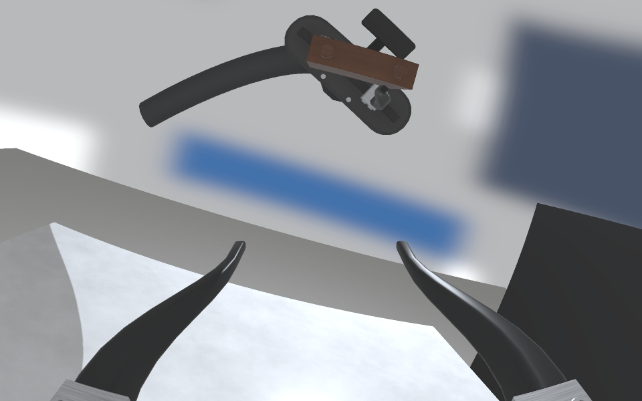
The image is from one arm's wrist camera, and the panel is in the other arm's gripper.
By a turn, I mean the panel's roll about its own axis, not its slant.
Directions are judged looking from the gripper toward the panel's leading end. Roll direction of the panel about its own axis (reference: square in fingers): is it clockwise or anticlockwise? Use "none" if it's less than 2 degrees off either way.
clockwise
